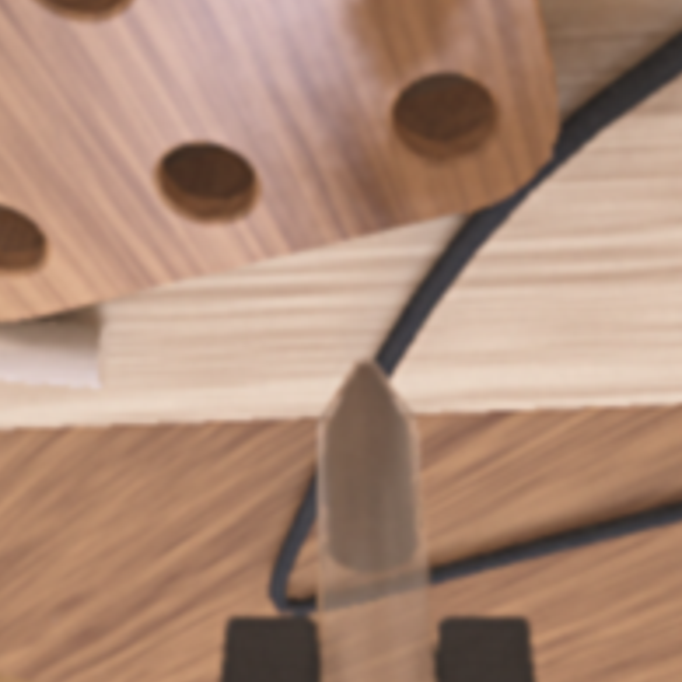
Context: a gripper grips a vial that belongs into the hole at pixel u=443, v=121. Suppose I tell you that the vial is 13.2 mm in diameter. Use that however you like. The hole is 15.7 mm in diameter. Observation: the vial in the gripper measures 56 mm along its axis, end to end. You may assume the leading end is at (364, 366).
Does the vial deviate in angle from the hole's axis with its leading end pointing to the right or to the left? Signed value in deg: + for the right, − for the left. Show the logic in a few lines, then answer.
Leading end at (364, 366)
30 mm back along its center line: (371, 534)
If it were straight, that would be at (361, 552)
The difference has a component of 11.1 px to the right
At about 7.96 px/mm, that's 11.1 / 7.96 = 1.4 mm
Its tail end leans asin(1.4 / 30) = 3° that way, so its leading end points to the left
=> -3
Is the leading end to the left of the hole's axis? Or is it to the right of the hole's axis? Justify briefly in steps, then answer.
Leading end at (364, 366), hole at (443, 121)
Gap along the axis ≈ 37.0 mm
Pushed straight in, it lands at (367, 180)
Its miss has a component of 76.3 px to the left
Scale that way ≈ 6.55 px/mm
Offset = 76.3 / 6.55 = 11.6 mm
=> left
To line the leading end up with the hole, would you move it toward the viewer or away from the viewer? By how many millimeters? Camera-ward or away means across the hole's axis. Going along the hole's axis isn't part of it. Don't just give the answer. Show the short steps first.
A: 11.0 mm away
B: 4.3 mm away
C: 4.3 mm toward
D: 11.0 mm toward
Leading end at (364, 366), hole at (443, 121)
Gap along the axis ≈ 37.0 mm
Pushed straight in, it lands at (367, 180)
Its miss has a component of 58.0 px away from the viewer
Scale that way ≈ 5.28 px/mm
Offset = 58.0 / 5.28 = 11.0 mm
=> D
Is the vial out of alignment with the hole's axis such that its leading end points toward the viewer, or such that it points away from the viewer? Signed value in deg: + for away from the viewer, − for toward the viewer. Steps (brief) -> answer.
If it were straight, the vial would be seen about 51° from end-on
It's seen about 43° from end-on
Its tail end leans 51 - 43 = 8° toward the viewer, so its leading end points away from the viewer
=> +8
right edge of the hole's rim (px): (496, 120)
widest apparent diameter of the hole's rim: 106 px
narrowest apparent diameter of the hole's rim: 87 px
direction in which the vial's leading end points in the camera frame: [-0.04, -0.79, 0.61]
